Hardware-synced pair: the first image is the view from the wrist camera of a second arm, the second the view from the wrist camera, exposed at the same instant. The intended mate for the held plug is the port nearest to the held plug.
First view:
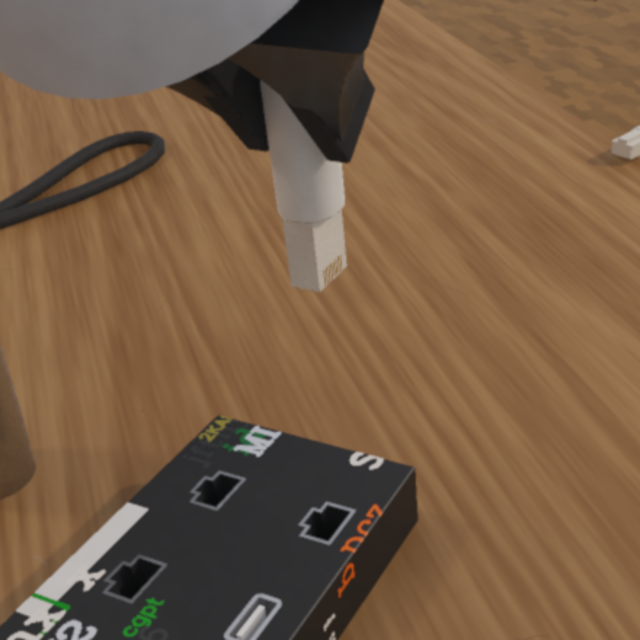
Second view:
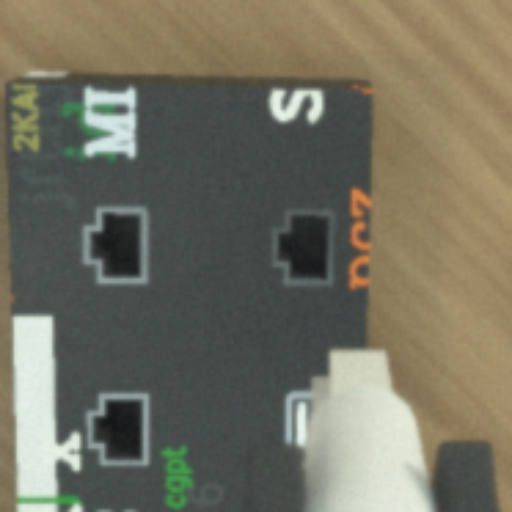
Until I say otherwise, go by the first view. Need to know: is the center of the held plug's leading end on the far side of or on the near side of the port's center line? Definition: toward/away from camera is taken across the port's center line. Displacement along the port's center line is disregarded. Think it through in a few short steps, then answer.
The first view: tip at (319, 277), port at (328, 522)
The second view: tip at (357, 395), port at (309, 247)
Let g be the gap along the axis, d the offset away from the first view's camera, and s the offset to the right in the first view
s ≈ 4.8 mm
In the first view it looks 50.1 mm out along the axis: 0.74 g + 0.67 d - 0.01 s = 50.1
In the second view it looks 17.8 mm out along the axis: 0.24 g - 0.8 d - 0.55 s = 17.8
Solving: g = 71.5 mm, d = -4.1 mm
Final answer: near side
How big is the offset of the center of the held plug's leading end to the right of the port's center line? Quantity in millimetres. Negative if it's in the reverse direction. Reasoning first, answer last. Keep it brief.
Tip at (319, 277), port at (328, 522)
Gap along the axis ≈ 71.7 mm
Pushed straight in, it lands at (348, 532)
Its miss has a component of 19.1 px right
Scale that way ≈ 4.01 px/mm
Offset = 19.1 / 4.01 = 4.8 mm
Final answer: 4.8
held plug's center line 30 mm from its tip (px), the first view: (303, 134)
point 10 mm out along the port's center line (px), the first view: (324, 492)
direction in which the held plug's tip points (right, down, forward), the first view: [0.03, 0.80, 0.60]
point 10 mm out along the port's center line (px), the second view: (308, 261)
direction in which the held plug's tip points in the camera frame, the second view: [-0.07, -0.18, 0.98]
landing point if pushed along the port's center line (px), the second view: (344, 254)
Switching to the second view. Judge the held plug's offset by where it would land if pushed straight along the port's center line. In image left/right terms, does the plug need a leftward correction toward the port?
Yes
